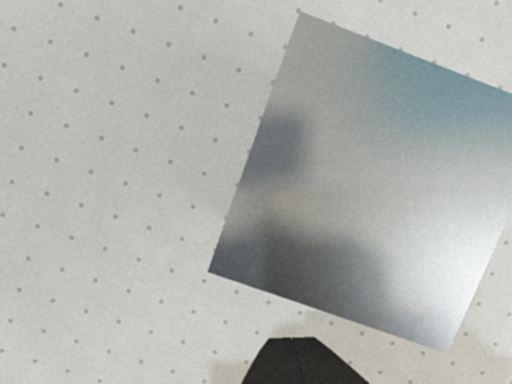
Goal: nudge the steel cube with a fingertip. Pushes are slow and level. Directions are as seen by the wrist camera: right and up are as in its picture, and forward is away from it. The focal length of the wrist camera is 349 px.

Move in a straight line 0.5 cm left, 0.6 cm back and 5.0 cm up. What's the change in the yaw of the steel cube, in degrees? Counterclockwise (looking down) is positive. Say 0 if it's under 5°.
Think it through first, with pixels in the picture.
The push goes from (291, 363) to (272, 172).
In the picture, it goes mostly up.
The center of mass is at (342, 181). Projected to the push's height, it's at (360, 187).
The push's line passes left of the center of mass.
Pushing up, left of the center of mass, turns it clockwise.
Answer: -35

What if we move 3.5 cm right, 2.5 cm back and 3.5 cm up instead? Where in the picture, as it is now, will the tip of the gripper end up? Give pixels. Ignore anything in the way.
(488, 247)

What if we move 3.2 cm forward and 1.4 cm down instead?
(282, 358)

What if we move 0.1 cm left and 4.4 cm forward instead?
(277, 308)

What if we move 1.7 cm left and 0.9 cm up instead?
(226, 329)

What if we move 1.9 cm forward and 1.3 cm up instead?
(285, 294)
